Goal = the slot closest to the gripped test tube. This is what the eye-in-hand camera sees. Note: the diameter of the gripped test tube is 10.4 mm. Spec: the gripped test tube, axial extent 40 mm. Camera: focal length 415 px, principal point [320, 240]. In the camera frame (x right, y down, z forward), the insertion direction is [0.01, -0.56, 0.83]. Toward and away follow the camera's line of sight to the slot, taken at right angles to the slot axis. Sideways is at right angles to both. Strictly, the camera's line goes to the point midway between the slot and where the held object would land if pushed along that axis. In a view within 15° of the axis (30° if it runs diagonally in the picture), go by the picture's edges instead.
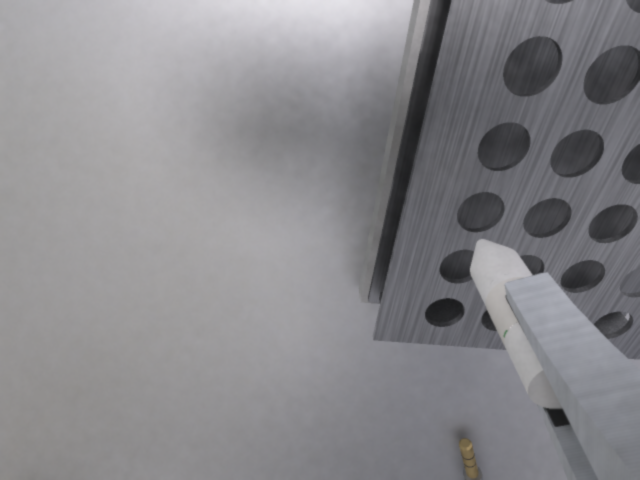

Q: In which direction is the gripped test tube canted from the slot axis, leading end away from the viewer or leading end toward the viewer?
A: away
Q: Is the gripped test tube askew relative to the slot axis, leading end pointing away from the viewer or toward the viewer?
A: away
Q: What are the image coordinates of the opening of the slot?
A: [480, 212]
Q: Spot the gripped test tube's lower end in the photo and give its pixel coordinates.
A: [481, 243]
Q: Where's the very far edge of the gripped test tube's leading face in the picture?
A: [484, 247]
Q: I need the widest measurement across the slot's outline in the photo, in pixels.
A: 50
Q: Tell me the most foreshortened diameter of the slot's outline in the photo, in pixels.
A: 38
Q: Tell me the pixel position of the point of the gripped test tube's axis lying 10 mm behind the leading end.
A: [496, 268]
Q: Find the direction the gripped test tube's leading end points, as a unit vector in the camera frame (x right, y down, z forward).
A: [0.03, -0.52, 0.86]
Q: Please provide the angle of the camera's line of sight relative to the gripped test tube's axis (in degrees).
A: 37
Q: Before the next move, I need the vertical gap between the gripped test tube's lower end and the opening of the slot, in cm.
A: 1.2
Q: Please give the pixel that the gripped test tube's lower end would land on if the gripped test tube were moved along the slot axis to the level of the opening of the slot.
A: [466, 216]
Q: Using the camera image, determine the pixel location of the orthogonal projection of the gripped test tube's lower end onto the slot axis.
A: [497, 239]
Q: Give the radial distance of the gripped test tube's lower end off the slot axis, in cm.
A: 0.4
